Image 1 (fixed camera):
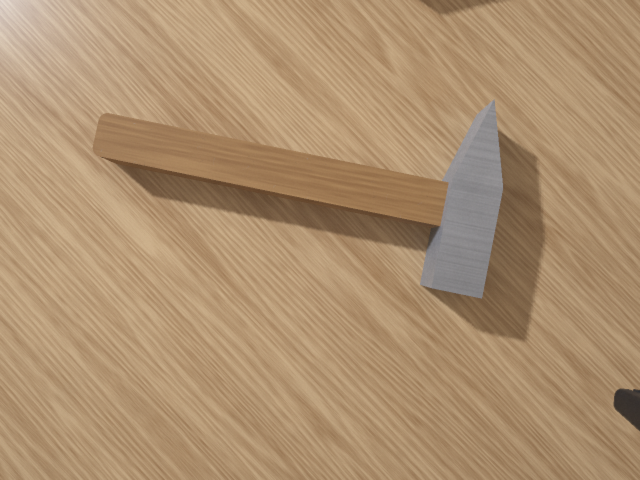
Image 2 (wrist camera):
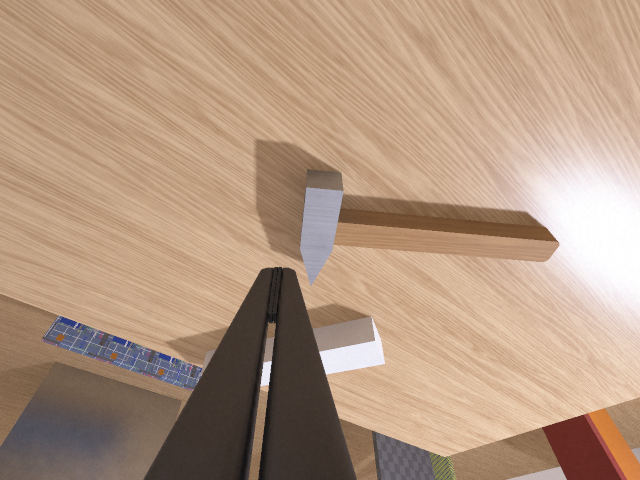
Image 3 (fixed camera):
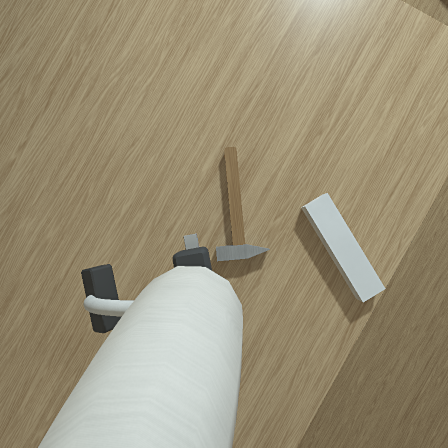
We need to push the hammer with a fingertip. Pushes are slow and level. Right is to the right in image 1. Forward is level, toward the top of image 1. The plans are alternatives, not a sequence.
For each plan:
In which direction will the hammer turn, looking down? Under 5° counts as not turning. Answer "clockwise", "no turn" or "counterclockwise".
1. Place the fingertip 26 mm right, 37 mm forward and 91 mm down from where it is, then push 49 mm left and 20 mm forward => no turn
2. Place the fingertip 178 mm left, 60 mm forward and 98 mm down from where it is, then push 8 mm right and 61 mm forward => clockwise
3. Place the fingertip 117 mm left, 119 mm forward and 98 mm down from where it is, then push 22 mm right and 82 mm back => counterclockwise
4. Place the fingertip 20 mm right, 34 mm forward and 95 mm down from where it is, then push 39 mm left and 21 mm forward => no turn
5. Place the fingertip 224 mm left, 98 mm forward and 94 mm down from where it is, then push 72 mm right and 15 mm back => no turn
